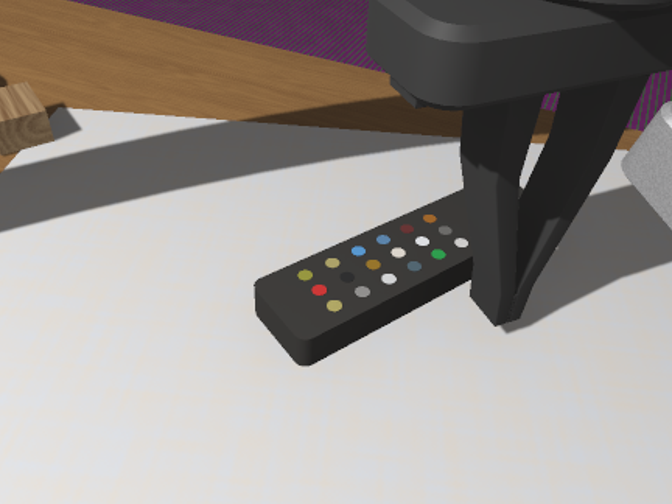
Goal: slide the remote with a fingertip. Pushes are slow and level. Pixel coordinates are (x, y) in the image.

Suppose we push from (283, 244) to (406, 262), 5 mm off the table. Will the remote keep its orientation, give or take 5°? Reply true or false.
false
